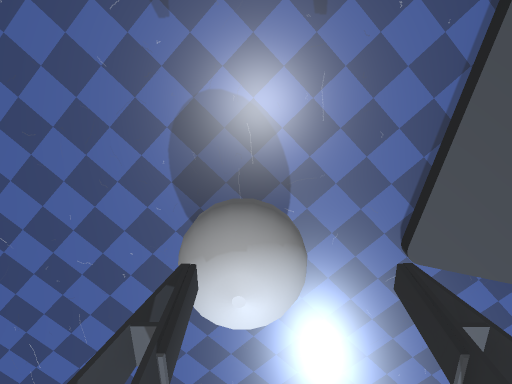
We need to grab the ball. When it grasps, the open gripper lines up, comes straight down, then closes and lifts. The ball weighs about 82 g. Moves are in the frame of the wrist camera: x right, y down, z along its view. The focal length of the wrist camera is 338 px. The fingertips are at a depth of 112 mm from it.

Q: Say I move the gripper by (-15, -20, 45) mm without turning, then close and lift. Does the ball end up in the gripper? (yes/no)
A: no

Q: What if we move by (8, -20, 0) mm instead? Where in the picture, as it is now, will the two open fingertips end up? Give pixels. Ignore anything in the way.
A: (220, 215) and (418, 214)

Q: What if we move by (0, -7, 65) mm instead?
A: (219, 232) and (343, 231)

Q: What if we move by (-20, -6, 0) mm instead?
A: (136, 258) and (332, 258)

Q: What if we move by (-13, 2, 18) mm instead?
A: (171, 270) and (341, 270)
